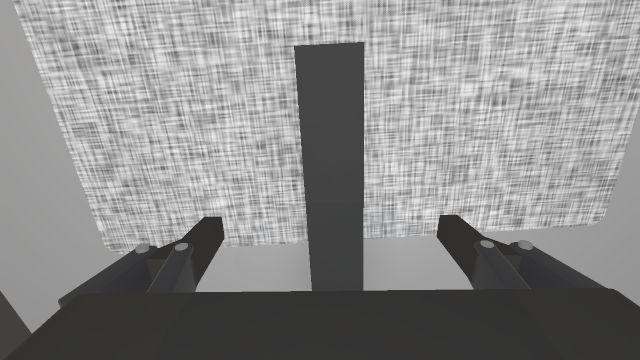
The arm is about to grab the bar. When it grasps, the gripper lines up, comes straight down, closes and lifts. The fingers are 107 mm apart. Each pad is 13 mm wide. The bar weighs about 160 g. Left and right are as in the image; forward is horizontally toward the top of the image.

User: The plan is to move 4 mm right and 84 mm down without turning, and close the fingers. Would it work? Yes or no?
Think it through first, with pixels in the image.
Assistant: Open fingertips: [262, 174] and [399, 173]
Their height above the table: 4 mm
Way in: clear.
The fingers overlap it by 16 mm from their tips.
Width at the pads: 43 mm
Once gripped, the pads press on it head-on.
Weight: about 160 g
Center of mass: [333, 190], 12 mm horizontally from the middle of where it's gripped
The pads can hold that.
Answer: Yes
